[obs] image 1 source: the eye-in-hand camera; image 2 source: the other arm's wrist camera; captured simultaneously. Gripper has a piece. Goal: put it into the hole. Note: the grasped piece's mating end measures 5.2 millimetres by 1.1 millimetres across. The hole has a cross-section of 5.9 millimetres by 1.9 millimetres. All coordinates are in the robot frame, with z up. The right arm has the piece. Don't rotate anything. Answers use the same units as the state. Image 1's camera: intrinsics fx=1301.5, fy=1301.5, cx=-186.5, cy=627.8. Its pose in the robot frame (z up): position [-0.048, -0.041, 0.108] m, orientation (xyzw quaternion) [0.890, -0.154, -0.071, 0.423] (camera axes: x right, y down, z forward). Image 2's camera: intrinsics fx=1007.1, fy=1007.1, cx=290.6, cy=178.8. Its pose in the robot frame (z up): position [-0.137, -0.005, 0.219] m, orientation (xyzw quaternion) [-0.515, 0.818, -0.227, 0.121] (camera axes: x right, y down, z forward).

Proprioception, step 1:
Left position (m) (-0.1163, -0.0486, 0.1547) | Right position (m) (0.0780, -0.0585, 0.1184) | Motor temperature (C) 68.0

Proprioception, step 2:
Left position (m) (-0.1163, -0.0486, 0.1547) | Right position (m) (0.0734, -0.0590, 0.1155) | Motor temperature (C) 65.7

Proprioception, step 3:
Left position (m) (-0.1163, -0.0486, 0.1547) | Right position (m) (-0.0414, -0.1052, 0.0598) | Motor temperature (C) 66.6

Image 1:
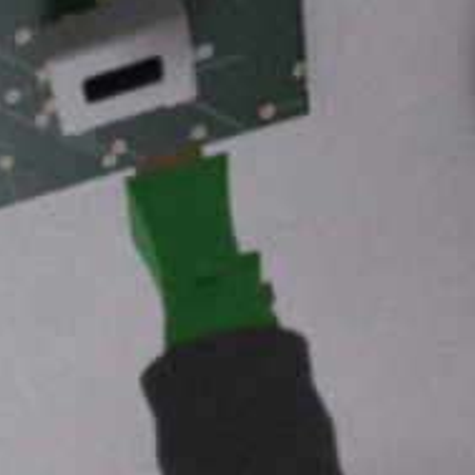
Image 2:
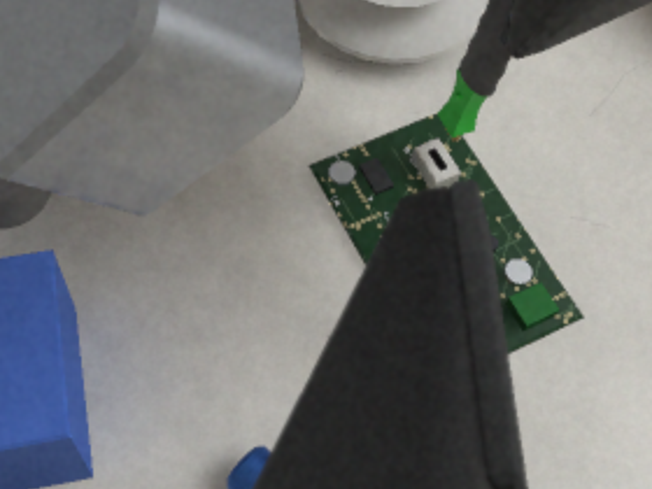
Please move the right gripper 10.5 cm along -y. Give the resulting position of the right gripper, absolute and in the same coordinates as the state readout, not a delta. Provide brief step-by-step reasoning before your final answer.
Now at (-0.0414, -0.1052, 0.0598)
Move by (0.0000, -0.1050, 0.0000)
x: -0.0414 + 0.0000 = -0.0414
y: -0.1052 - 0.1050 = -0.2102
z: 0.0598 + 0.0000 = 0.0598
So: (-0.0414, -0.2102, 0.0598)

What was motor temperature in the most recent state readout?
66.6 C

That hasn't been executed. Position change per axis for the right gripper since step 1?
(-0.1194, -0.0467, -0.0586)

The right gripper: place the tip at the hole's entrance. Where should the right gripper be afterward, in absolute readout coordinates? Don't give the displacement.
(-0.0432, -0.1019, 0.0524)
